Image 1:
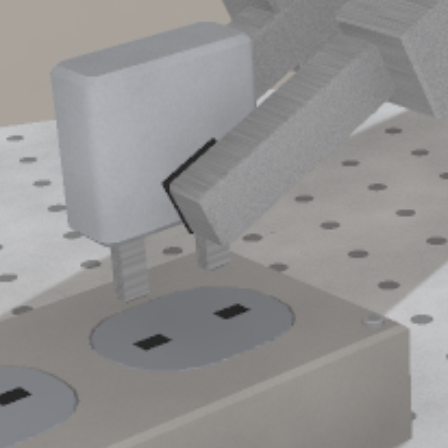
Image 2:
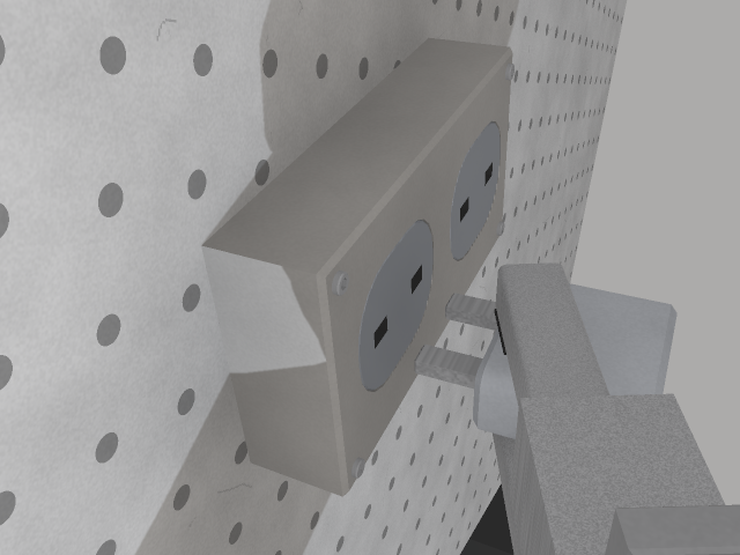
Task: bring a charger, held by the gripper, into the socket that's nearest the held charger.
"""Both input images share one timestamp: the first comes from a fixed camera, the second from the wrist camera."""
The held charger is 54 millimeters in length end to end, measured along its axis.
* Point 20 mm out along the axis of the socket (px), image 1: (187, 241)
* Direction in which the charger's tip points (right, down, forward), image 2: [-0.92, -0.20, 0.35]
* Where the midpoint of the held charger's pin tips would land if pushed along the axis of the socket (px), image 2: (400, 321)
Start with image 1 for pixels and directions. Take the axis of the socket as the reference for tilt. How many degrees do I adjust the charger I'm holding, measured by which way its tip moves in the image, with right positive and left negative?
-2°
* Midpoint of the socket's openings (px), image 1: (192, 326)
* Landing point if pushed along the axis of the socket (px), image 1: (176, 319)
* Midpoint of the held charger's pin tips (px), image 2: (434, 330)
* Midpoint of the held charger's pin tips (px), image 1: (174, 281)
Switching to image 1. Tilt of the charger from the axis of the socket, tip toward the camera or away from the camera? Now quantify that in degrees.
Away, 1 deg
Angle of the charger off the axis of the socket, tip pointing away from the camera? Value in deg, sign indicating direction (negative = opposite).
1
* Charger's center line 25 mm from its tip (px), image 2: (534, 354)
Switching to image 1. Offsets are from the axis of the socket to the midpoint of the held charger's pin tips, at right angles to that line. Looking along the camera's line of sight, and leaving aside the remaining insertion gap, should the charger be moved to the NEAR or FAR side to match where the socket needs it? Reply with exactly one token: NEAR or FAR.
NEAR
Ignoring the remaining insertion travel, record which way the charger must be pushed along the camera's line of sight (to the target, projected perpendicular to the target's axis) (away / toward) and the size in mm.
Toward, 5 mm
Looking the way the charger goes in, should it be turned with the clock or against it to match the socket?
Against it
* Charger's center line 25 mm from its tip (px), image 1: (164, 175)
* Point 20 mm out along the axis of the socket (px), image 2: (476, 324)
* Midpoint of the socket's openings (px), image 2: (399, 304)
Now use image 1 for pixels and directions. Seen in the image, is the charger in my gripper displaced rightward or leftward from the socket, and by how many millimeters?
Leftward, 3 mm
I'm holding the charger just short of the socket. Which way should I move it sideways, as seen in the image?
Right.
